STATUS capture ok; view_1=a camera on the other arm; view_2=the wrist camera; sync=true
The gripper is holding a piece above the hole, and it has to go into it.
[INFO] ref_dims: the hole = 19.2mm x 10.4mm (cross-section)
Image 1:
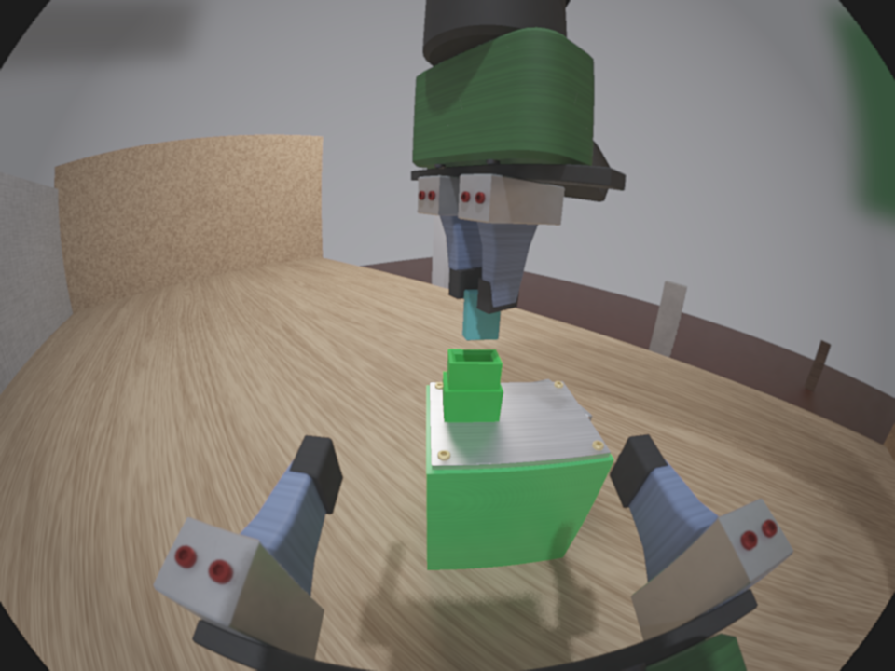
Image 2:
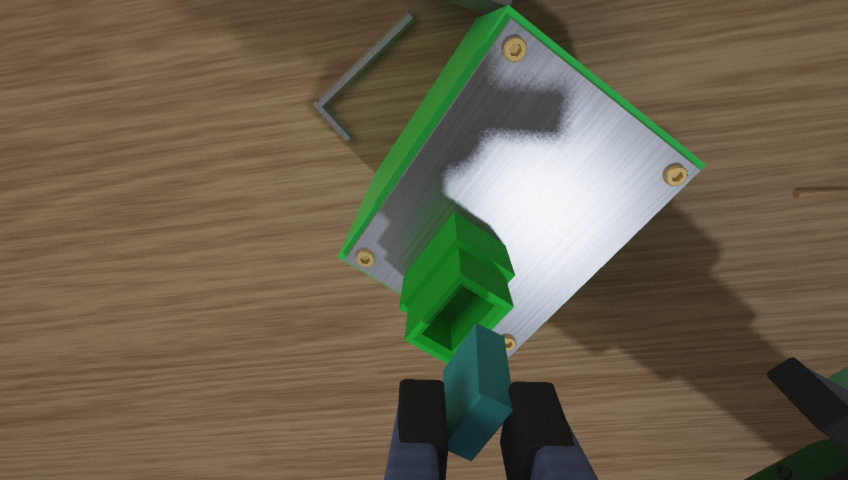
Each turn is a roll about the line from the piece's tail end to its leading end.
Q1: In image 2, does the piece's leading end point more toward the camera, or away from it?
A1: away

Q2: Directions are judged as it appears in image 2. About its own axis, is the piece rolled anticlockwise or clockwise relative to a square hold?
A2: clockwise

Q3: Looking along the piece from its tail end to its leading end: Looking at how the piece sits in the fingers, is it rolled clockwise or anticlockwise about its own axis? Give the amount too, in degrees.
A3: clockwise, 25°
